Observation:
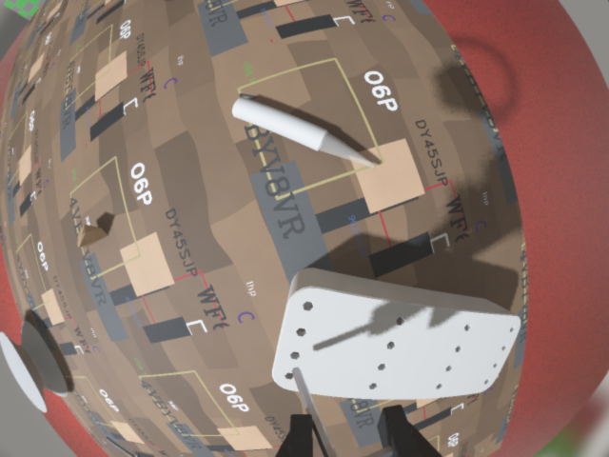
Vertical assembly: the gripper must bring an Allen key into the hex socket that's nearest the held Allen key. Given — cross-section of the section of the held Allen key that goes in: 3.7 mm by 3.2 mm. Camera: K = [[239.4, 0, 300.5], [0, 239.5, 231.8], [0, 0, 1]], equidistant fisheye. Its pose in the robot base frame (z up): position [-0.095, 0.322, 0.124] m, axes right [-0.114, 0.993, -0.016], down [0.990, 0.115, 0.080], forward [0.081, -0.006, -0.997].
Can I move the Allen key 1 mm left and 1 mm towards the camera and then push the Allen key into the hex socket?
No. Tilt the Allen key's rear end 15° left and 4° towards the camera, pivoting on its leading end. Roll it 14° clockwise, as seen from its rear end. Then make that move, and slide it straight in.
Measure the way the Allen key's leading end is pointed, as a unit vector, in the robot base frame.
[-0.05, -0.27, -0.96]
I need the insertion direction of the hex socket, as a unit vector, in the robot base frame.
[0.00, 0.00, -1.00]
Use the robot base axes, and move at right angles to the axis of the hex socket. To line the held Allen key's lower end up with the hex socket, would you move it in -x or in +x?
-x
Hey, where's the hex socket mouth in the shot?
[295, 355]
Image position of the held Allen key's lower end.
[295, 369]
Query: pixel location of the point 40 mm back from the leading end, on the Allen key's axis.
[327, 449]
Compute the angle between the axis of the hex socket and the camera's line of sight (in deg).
34°
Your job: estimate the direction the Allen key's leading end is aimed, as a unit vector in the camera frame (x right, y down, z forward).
[-0.24, -0.15, 0.96]
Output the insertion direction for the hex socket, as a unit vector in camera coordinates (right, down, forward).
[0.02, -0.08, 1.00]
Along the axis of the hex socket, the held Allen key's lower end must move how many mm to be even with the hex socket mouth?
9 mm
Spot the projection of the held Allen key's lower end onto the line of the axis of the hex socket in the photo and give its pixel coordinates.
[294, 367]
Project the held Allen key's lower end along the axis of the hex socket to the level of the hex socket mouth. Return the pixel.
[296, 357]
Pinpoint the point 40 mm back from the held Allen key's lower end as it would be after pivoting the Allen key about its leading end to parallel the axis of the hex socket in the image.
[291, 448]
